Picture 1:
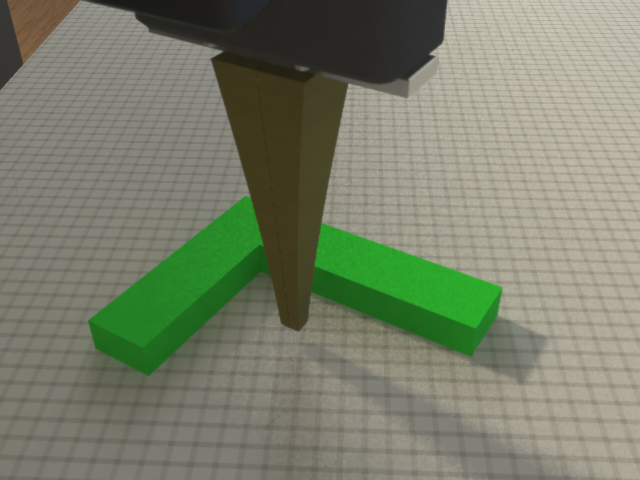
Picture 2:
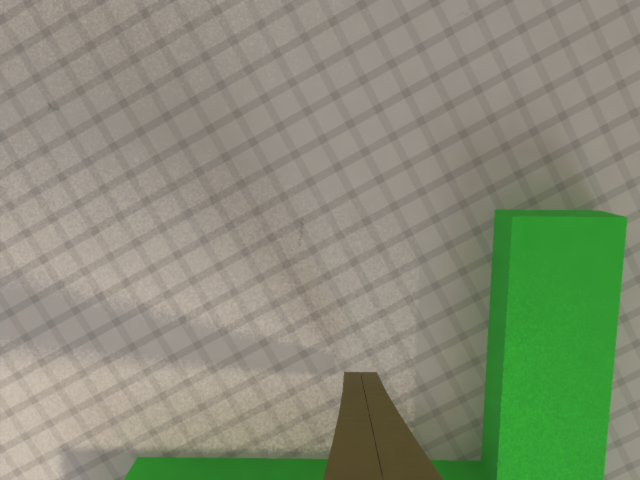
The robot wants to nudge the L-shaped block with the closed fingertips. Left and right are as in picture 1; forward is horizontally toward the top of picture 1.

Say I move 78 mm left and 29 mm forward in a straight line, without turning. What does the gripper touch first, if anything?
The L-shaped block
